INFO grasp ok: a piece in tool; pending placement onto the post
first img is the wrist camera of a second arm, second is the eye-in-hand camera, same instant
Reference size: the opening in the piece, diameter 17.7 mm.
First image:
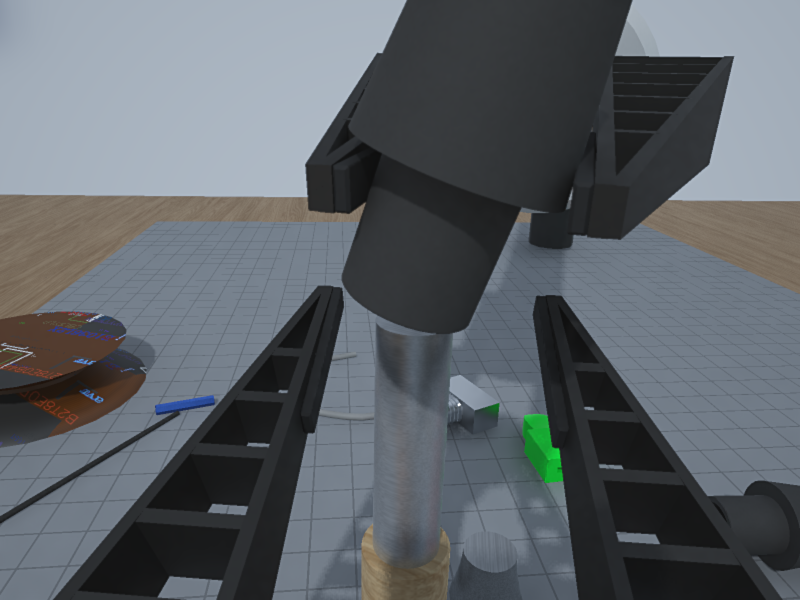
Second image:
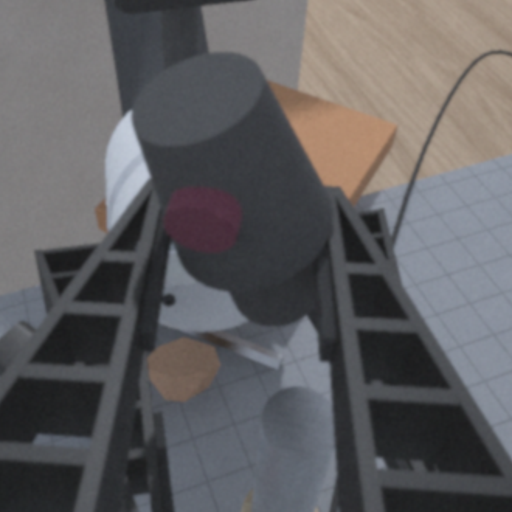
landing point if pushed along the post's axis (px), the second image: x=274, y=320
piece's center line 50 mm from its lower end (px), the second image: x=209, y=126
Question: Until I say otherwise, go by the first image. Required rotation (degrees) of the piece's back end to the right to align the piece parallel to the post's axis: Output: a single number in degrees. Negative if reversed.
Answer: -18
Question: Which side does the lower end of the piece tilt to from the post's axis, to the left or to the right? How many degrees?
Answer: left, 18°
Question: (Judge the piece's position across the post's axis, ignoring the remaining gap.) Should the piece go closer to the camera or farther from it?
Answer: Farther
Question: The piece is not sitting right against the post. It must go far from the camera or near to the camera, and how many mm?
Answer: Far from the camera, by 26.0 mm.
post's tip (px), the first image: x=414, y=320
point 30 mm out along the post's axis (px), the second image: x=315, y=348
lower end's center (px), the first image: x=406, y=297
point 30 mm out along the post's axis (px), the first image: x=420, y=177
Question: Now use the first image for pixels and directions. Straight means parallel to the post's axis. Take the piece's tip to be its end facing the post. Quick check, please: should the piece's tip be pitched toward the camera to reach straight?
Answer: Yes
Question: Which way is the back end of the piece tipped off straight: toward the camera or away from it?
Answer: The back end is tipped toward the camera.
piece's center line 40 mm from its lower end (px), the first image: x=506, y=41
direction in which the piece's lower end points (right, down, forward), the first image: [-0.33, 0.86, 0.39]
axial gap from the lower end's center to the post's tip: 1.45 cm
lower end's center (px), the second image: x=279, y=285
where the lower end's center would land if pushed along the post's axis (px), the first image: x=403, y=377
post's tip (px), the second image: x=300, y=421
